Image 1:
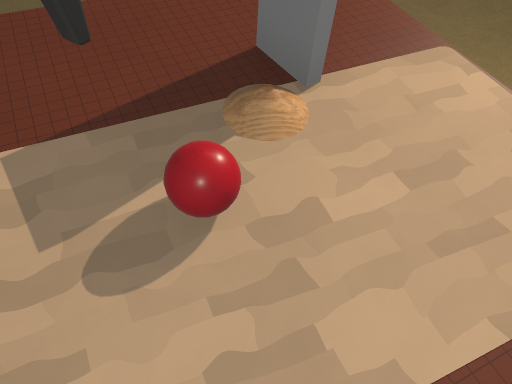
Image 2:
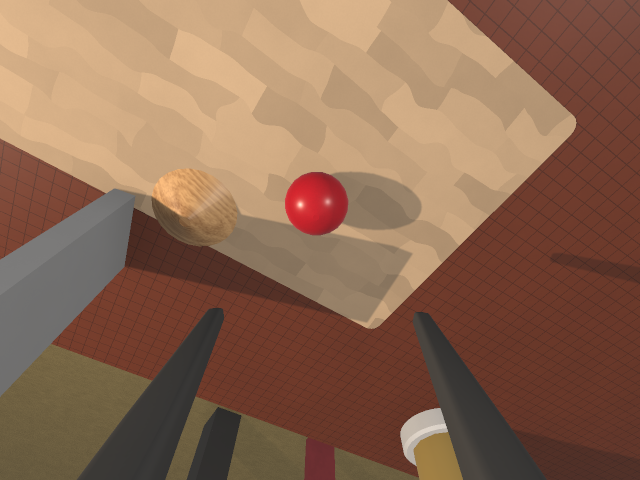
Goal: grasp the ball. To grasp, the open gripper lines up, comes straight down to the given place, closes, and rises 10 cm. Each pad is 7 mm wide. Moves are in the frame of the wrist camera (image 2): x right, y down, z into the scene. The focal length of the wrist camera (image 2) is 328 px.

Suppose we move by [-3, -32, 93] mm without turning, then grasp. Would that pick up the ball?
No
